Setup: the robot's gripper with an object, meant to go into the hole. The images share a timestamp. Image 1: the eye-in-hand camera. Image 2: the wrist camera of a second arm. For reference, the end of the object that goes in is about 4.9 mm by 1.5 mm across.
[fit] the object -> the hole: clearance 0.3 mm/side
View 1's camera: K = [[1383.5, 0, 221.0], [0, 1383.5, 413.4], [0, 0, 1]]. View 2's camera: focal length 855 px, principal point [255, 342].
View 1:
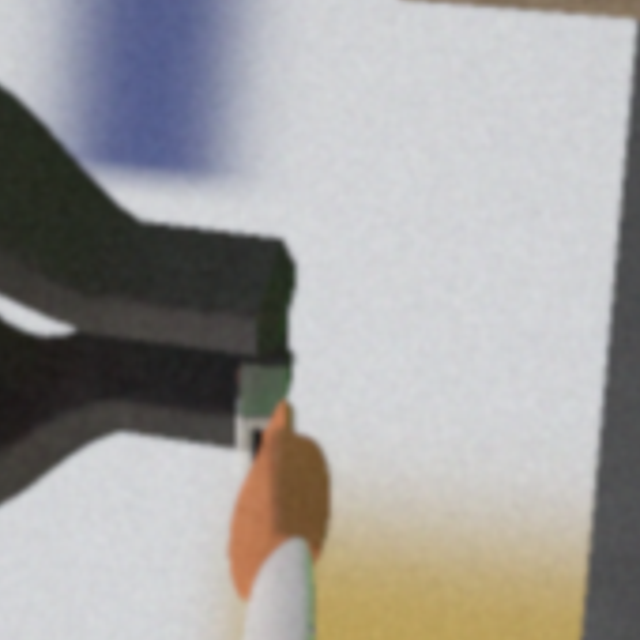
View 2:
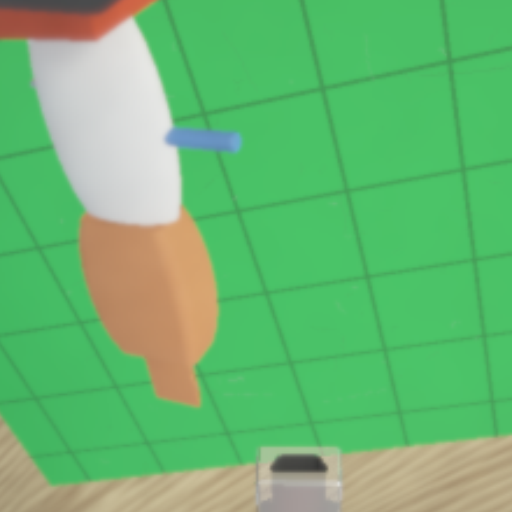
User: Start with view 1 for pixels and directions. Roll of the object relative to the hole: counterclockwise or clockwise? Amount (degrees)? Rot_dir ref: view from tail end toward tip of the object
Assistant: clockwise, 23 deg

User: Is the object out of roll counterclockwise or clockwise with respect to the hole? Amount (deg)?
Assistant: clockwise, 23 deg

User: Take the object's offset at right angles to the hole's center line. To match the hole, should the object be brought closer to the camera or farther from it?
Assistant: Farther

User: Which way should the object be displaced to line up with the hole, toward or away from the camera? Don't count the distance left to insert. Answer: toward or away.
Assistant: away

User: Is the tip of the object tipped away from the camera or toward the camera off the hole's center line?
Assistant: away

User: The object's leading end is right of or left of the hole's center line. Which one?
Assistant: right

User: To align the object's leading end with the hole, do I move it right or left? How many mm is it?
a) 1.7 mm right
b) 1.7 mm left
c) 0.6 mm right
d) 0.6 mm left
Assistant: b

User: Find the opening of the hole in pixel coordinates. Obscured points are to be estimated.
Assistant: [262, 447]

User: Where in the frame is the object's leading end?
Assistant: [280, 418]

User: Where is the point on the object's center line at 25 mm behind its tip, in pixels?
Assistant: [278, 611]

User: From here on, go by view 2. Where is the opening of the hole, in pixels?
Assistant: [298, 463]

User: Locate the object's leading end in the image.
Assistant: [181, 397]

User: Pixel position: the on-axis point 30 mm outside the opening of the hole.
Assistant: [297, 202]

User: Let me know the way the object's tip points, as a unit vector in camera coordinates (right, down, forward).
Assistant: [0.14, 0.77, 0.63]

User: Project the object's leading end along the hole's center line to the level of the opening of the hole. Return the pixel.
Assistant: [188, 449]

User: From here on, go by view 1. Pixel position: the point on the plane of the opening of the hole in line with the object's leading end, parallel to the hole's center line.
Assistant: [281, 365]

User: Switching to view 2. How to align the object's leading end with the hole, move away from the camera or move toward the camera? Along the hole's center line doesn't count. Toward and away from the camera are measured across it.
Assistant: toward

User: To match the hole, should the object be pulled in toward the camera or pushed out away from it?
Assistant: Pulled in
